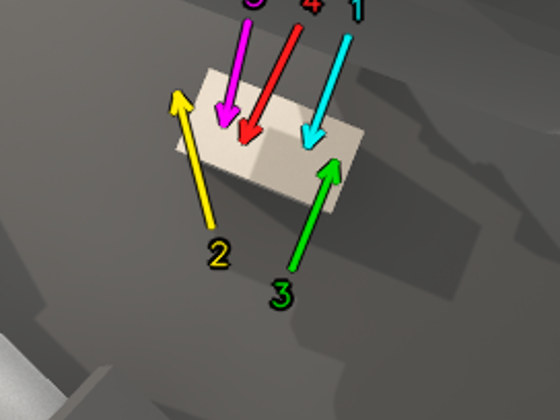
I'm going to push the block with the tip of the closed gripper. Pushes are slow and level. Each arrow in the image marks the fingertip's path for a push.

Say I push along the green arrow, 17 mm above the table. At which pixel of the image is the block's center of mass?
[268, 144]

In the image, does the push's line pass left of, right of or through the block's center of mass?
Right of it

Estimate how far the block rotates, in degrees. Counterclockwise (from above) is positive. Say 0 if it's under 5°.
40
